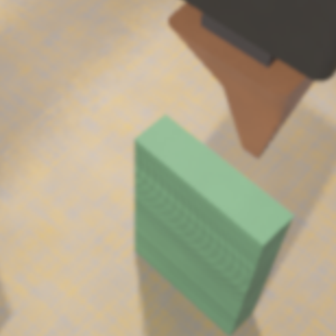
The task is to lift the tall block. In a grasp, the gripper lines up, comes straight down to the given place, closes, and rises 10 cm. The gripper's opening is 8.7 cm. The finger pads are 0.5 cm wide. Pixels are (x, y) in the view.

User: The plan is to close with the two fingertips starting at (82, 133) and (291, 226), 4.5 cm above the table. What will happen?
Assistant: A finger catches its edge, and pushes it aside.
